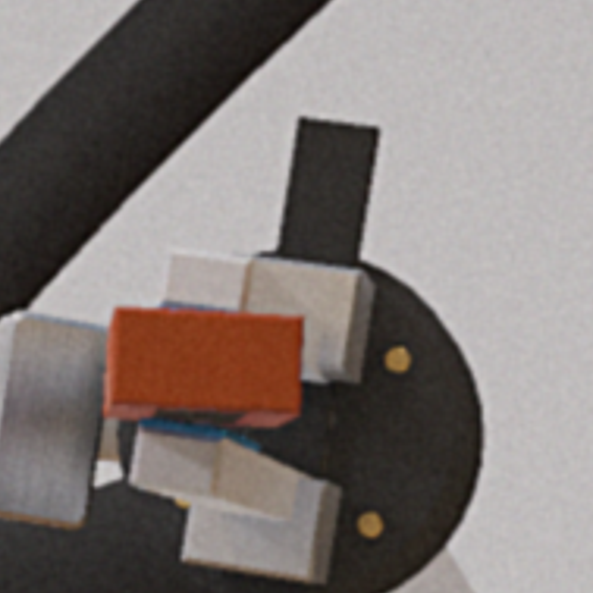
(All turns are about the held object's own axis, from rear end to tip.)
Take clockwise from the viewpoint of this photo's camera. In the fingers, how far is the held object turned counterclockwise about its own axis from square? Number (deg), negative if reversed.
+6
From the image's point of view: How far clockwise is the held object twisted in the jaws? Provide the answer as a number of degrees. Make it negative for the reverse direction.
-6
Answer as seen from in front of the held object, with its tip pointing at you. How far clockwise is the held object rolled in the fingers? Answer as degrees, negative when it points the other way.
-6
